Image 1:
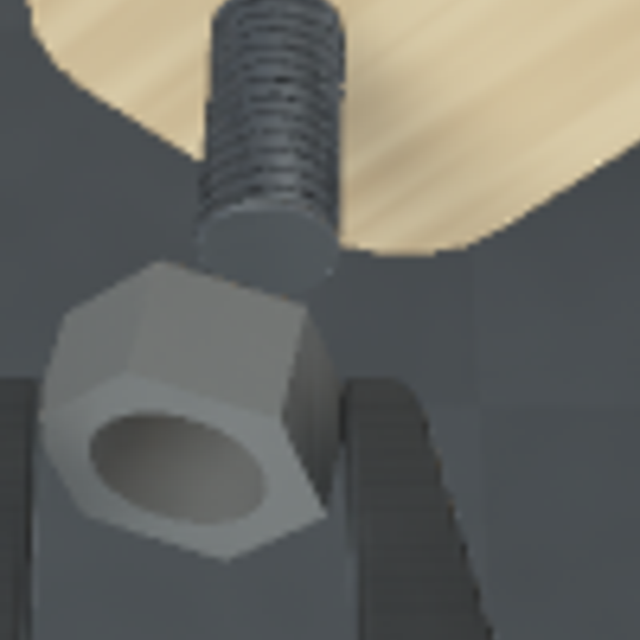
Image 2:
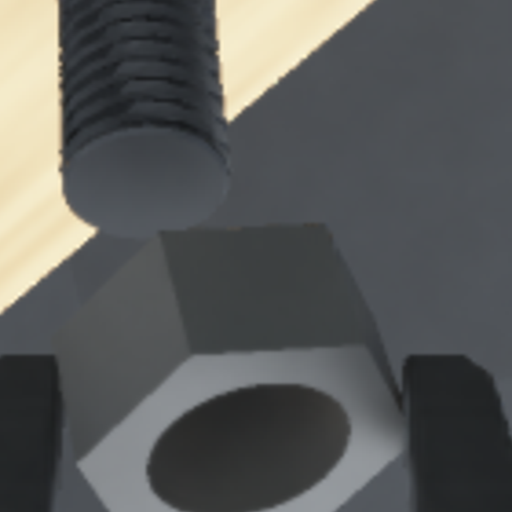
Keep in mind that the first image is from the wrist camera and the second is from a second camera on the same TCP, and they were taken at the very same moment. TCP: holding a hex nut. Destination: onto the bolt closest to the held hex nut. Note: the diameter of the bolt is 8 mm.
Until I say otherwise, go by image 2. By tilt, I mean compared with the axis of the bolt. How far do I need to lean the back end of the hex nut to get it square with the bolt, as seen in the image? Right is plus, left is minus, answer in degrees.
-9°

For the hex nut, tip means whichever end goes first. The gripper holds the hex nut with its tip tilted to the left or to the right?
The tip is tilted to the left.

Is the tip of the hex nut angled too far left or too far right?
Too far left

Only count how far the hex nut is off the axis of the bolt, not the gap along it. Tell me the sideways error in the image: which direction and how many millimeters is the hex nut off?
Right, 3 mm

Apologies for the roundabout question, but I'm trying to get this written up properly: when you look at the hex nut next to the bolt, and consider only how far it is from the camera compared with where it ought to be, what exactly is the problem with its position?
It's too far from the camera

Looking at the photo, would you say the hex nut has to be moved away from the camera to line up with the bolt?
No
